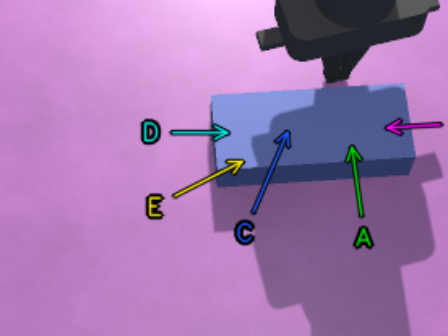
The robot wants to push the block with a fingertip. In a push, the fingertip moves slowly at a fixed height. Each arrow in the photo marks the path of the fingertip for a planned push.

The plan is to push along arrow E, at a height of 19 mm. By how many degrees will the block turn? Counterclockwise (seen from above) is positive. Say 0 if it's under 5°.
0

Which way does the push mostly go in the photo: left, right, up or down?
right

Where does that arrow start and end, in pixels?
From [174, 195] to [242, 161]
